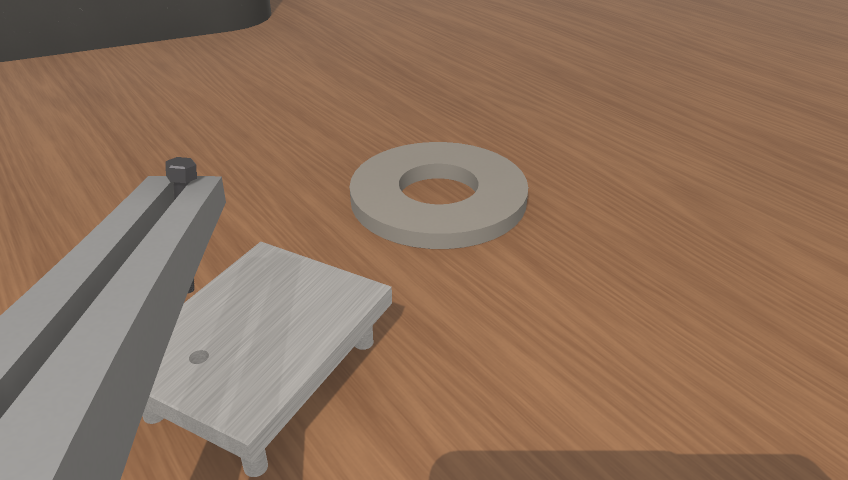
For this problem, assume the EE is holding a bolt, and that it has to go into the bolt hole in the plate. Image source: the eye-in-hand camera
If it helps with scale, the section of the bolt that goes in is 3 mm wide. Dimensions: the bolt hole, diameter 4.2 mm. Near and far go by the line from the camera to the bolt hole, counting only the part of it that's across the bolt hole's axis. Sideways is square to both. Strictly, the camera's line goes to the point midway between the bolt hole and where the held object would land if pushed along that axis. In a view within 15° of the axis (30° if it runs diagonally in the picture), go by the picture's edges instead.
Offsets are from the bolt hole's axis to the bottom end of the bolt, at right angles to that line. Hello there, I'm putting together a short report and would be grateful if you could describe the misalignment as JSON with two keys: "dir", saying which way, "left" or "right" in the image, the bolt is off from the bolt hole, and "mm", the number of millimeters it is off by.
{"dir": "right", "mm": 1}
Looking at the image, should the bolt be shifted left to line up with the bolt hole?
Yes
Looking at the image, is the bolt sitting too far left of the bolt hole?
No
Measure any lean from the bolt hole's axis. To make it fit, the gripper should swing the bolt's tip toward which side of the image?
Right
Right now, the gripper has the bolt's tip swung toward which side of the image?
Left
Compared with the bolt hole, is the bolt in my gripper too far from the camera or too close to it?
It's too close to the camera.
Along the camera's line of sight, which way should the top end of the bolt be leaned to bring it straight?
Toward the camera
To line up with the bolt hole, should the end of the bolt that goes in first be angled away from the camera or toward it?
away
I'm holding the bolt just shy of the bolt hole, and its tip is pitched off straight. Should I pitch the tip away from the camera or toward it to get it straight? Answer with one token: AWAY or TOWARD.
AWAY
